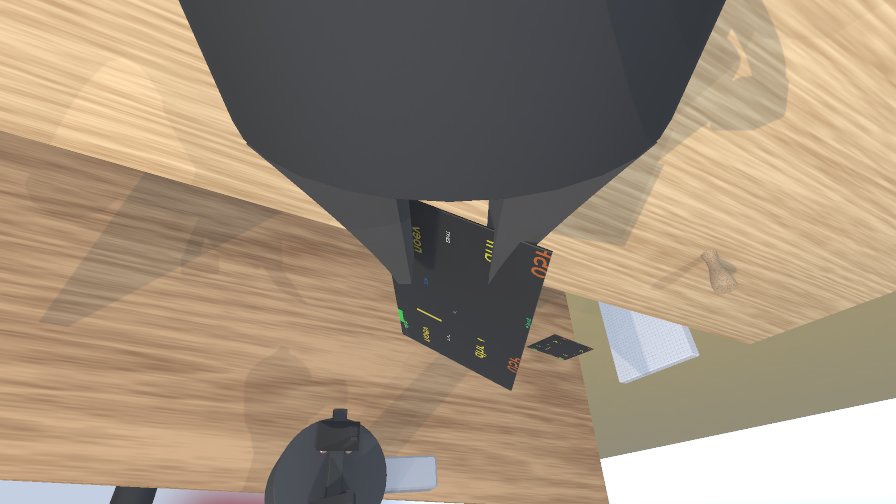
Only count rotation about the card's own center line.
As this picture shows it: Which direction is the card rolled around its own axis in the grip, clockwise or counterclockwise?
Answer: Clockwise
